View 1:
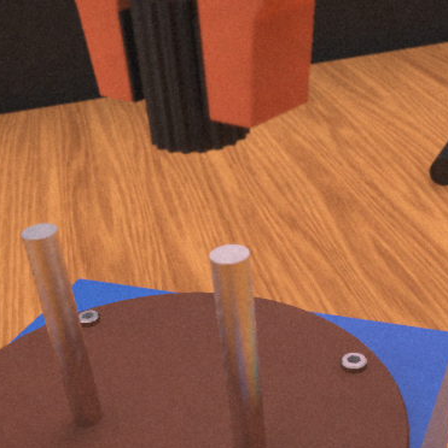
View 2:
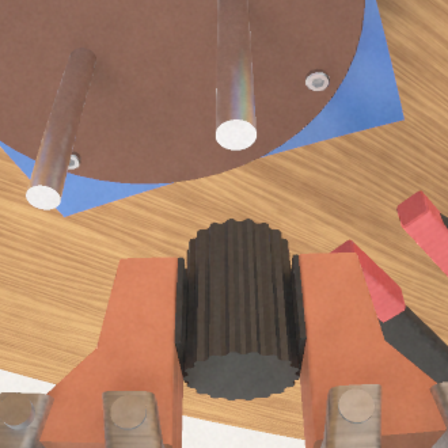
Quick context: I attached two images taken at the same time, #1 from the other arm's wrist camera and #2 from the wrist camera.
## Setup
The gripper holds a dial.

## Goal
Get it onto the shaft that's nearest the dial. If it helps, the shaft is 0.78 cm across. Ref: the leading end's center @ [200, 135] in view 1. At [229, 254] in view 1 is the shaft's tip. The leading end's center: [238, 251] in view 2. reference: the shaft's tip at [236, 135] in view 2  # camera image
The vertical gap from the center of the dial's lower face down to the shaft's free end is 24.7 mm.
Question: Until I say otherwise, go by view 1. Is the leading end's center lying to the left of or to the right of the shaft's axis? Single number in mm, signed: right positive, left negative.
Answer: -2.8

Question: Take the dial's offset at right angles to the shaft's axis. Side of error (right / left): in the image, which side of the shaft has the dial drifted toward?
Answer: Left

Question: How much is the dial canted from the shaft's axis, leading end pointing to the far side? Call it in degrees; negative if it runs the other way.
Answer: 0
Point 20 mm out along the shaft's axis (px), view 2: [238, 215]
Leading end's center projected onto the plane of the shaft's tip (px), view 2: [235, 149]

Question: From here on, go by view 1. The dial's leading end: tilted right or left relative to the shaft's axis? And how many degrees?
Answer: 0°
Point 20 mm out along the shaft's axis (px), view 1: [218, 154]
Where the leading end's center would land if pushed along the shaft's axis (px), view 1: [215, 261]

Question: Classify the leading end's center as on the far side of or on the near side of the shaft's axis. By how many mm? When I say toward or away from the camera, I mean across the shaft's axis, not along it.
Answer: Near side, 2.5 mm
